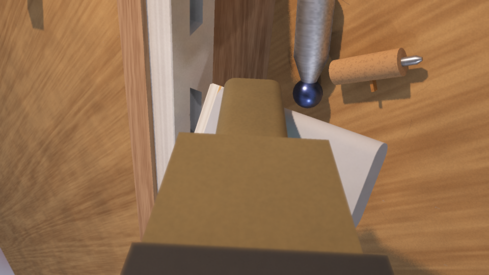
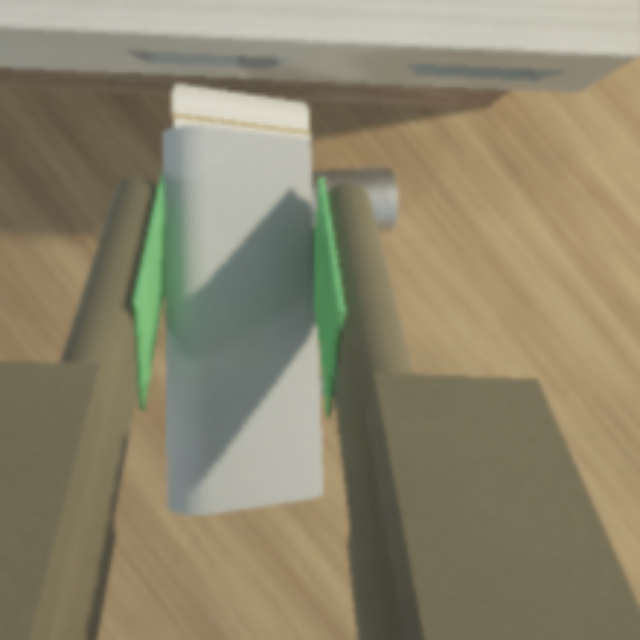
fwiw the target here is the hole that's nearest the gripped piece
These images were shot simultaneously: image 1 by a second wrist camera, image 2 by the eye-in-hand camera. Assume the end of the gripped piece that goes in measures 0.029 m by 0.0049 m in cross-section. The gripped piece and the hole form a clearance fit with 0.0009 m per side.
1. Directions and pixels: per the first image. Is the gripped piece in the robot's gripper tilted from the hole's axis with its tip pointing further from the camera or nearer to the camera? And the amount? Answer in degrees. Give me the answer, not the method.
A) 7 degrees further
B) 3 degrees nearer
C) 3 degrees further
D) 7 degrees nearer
C
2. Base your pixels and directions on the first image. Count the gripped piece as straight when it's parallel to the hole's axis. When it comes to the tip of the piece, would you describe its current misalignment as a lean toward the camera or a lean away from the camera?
Away
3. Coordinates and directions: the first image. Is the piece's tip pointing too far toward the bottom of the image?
Yes
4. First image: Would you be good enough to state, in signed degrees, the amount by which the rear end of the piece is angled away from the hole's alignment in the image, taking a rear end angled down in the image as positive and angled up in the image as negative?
-2°
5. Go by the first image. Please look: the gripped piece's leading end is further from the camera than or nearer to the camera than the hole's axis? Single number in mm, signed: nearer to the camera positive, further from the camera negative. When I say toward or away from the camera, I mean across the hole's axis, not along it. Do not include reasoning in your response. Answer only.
6.2
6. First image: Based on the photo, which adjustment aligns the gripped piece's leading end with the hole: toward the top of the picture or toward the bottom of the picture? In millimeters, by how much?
2.4 mm down
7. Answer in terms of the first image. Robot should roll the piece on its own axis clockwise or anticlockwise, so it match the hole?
anticlockwise
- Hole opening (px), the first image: (195, 119)
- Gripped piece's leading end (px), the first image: (203, 116)
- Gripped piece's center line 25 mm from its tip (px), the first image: (248, 136)
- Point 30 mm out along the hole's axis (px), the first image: (247, 145)
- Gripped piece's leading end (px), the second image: (237, 98)
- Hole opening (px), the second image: (209, 60)
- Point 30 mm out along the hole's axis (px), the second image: (203, 212)
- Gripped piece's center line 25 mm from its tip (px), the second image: (240, 229)
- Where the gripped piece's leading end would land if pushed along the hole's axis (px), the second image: (239, 55)
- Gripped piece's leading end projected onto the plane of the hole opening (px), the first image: (189, 110)
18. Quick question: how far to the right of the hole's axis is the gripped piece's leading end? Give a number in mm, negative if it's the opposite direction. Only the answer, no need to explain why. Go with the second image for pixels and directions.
5.7
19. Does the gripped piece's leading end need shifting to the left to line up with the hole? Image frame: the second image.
Yes
